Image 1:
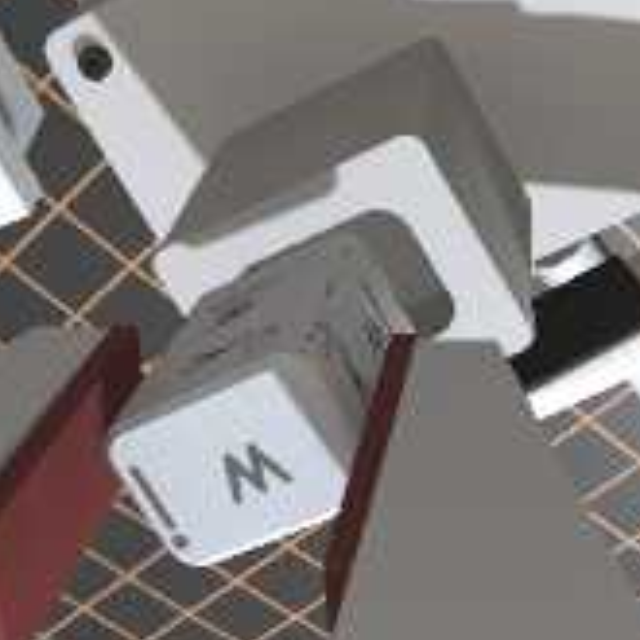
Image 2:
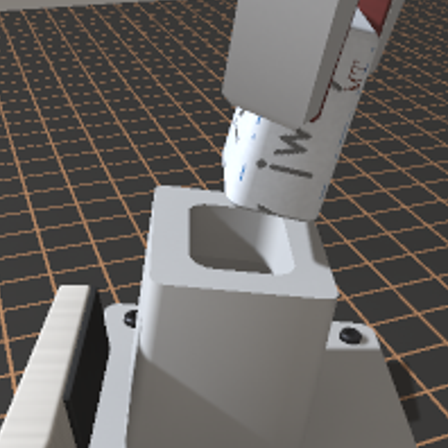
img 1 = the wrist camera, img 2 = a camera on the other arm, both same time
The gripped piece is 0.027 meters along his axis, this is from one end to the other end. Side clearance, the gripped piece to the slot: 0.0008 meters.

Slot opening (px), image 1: [341, 302]
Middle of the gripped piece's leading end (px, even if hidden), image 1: [303, 323]
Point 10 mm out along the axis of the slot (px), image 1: [326, 356]
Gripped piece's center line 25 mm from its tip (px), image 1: [242, 456]
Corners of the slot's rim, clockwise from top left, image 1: [216, 280], [393, 198], [467, 322], [293, 397]
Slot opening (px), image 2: [239, 237]
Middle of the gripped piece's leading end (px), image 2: [266, 187]
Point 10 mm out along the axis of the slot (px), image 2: [251, 173]
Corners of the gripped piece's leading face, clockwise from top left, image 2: [225, 154], [298, 171], [313, 224], [230, 206]
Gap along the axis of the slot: 8 mm
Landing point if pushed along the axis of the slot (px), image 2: [257, 235]
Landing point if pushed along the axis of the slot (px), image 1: [316, 283]
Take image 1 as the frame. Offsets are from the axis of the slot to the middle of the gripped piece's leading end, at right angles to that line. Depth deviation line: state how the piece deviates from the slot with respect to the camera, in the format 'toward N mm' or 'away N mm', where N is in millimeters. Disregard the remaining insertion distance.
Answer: toward 1 mm
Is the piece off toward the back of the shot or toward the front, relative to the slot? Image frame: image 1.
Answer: Toward the front
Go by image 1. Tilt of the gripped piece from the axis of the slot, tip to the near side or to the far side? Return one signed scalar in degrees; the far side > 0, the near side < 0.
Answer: +6
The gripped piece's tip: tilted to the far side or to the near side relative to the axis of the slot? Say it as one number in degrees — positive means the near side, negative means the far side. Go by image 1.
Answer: -6
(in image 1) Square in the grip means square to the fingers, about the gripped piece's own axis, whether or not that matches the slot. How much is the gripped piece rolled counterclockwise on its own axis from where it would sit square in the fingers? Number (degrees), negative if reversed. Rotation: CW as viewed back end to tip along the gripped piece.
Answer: +26
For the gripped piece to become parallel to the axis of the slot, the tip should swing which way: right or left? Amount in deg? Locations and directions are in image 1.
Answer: Left, 3°
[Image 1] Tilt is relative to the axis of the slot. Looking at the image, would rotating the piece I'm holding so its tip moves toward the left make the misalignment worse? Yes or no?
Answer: No
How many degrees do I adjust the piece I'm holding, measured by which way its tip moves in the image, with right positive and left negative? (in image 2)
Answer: 6°
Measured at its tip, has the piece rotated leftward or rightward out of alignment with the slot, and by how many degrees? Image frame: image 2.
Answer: Leftward, 6°
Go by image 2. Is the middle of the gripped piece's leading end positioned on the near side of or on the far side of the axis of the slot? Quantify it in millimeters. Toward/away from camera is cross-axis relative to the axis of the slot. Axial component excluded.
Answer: Far side, 2 mm
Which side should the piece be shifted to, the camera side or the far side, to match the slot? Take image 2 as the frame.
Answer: The camera side, 2 mm.
